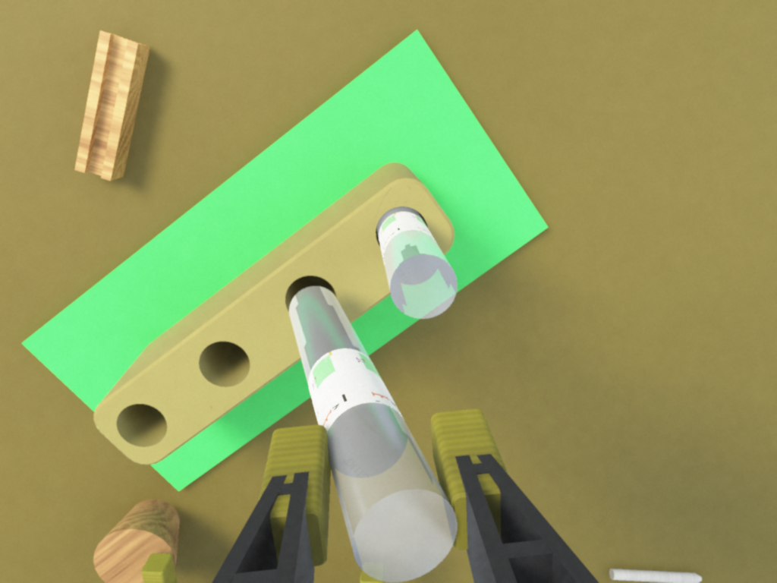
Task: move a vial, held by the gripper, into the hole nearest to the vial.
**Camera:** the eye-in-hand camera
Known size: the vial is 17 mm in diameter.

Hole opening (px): (311, 300)
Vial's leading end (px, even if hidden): (314, 309)
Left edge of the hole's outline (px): (285, 295)
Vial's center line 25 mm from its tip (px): (324, 334)
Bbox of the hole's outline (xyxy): [285, 275, 336, 324]
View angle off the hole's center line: 19 deg
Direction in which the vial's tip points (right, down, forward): [-0.25, -0.27, 0.93]
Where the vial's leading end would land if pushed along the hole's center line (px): (316, 296)

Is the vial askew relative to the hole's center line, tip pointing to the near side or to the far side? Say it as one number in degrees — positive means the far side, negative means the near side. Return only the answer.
4

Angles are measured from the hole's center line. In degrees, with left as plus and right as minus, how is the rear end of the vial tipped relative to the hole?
-10°

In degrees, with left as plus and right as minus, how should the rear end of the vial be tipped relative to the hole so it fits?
+10°

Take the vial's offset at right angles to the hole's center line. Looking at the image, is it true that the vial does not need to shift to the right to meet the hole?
Yes

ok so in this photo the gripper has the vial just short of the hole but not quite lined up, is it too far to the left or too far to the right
too far to the right

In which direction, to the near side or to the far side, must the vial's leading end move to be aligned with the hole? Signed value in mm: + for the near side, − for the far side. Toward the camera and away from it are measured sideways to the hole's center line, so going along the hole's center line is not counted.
-1.6
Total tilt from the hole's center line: 11 deg
